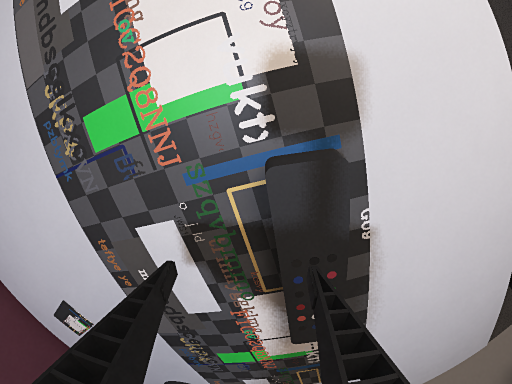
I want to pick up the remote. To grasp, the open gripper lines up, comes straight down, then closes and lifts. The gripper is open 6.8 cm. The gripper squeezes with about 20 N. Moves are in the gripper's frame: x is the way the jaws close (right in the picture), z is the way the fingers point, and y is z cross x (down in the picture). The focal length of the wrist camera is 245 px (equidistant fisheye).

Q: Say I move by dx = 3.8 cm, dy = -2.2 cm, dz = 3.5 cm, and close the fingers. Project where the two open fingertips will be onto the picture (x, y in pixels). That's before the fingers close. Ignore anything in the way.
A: [251, 202] and [363, 204]

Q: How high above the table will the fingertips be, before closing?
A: 1.6 cm

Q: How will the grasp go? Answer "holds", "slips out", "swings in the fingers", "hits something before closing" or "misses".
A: holds

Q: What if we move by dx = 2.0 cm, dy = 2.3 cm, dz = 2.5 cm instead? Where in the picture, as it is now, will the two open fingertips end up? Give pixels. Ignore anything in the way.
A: [223, 270] and [327, 271]

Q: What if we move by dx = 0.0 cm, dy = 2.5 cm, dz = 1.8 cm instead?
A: [191, 278] and [298, 282]
